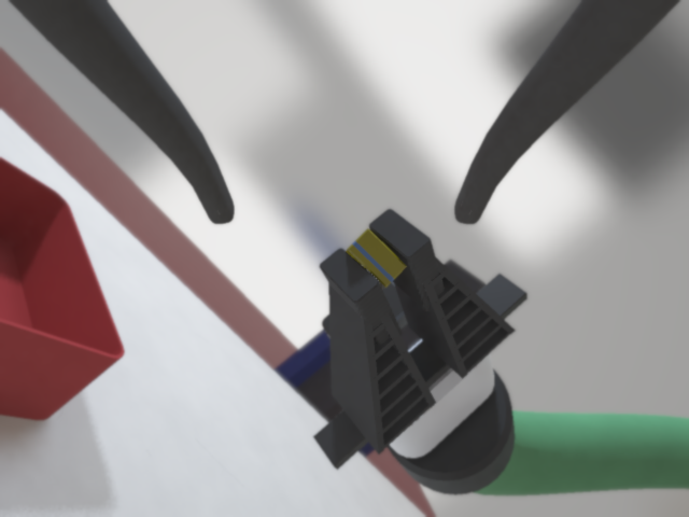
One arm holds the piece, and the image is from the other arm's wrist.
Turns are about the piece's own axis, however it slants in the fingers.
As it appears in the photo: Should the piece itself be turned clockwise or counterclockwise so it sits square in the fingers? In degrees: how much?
clockwise, 6.0°
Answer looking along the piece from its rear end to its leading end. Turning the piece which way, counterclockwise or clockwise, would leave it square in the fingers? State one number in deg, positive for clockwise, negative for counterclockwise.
-6.0
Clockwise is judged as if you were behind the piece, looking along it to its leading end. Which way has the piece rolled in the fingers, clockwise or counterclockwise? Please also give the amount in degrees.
clockwise, 6.0°
